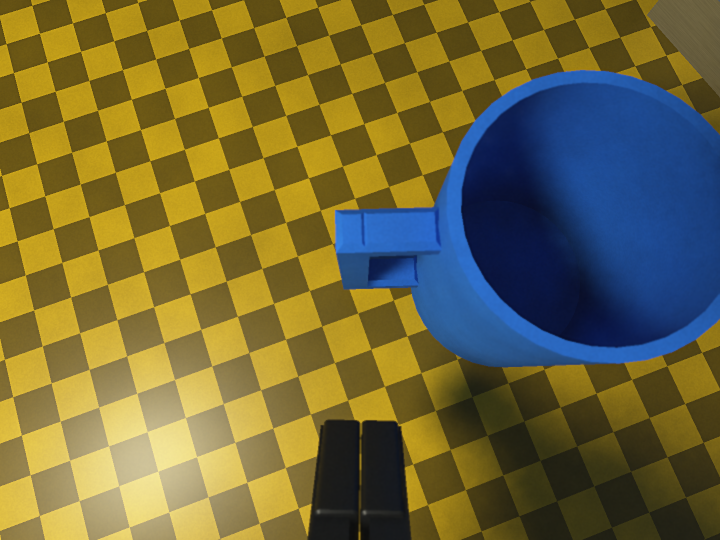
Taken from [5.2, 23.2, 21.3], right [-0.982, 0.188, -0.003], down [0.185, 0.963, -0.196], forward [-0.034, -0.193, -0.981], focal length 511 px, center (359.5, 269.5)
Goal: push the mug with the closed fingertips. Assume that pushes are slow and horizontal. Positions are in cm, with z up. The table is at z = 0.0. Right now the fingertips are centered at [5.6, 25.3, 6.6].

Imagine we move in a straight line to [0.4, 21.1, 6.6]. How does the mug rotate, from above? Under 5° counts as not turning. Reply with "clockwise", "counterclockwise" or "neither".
neither
